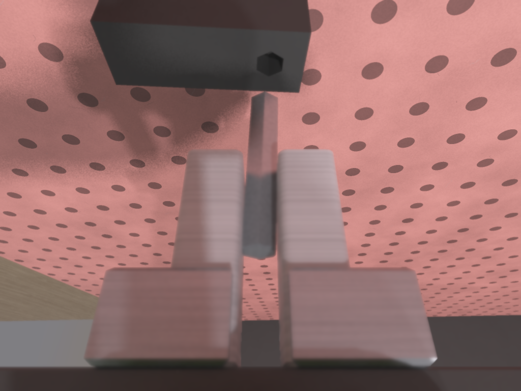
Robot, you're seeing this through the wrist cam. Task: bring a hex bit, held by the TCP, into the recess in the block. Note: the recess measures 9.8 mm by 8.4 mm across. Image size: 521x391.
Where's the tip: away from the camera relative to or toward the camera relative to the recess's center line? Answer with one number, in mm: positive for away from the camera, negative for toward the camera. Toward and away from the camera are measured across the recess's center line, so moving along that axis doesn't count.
4.0
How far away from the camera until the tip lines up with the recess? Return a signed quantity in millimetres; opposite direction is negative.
-4.0
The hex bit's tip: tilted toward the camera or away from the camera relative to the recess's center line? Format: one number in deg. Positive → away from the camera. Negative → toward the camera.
1.3
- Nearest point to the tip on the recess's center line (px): (270, 91)
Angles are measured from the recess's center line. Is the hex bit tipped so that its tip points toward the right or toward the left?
Its tip points toward the right.
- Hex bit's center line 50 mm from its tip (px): (258, 251)
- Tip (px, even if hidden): (264, 101)
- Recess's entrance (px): (269, 64)
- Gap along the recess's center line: 12.5 mm
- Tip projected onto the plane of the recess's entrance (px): (264, 74)
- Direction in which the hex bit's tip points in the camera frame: [0.04, -0.86, 0.51]
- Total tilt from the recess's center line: 2.3 deg
